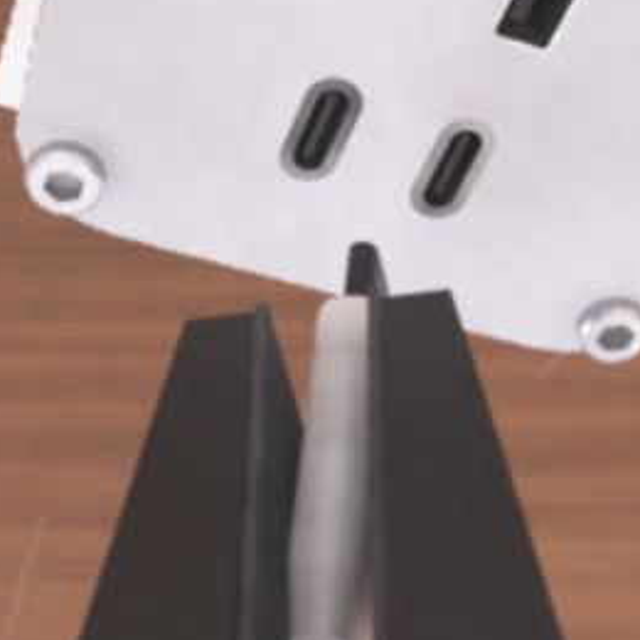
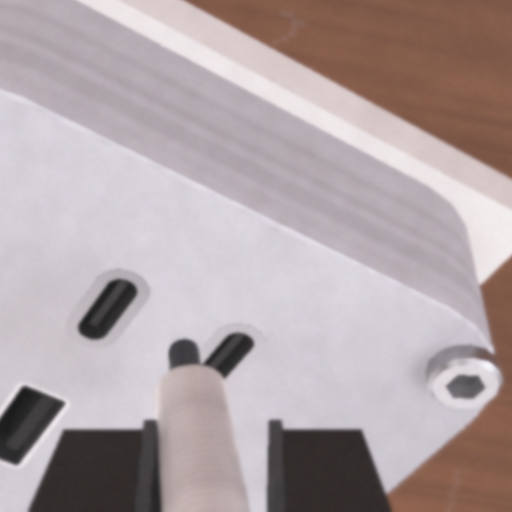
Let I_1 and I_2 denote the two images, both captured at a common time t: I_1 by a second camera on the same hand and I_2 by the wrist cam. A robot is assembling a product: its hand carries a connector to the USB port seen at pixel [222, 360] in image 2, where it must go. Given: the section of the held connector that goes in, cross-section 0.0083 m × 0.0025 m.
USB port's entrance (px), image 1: x=320, y=130
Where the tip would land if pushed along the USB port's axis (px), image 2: x=194, y=298
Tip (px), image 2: x=184, y=380
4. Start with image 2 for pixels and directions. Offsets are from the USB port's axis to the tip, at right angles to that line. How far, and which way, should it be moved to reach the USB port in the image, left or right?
3 mm right
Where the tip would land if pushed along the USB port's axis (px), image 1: x=364, y=199
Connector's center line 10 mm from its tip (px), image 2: x=195, y=461
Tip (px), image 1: x=369, y=268
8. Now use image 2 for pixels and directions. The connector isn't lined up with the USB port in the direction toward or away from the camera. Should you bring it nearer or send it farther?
Farther
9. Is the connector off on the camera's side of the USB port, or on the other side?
the camera's side
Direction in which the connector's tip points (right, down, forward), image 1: [0.11, -0.84, 0.54]
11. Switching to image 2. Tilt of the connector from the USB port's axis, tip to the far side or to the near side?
Far side
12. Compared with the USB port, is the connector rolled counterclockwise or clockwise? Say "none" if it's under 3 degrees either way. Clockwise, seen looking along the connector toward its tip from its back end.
Counterclockwise
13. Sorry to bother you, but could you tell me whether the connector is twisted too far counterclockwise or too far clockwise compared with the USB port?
Counterclockwise
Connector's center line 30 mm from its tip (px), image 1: x=333, y=605
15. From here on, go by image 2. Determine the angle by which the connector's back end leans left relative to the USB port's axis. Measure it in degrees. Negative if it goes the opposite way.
-9
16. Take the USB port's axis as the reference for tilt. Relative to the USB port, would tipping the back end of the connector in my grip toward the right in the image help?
No
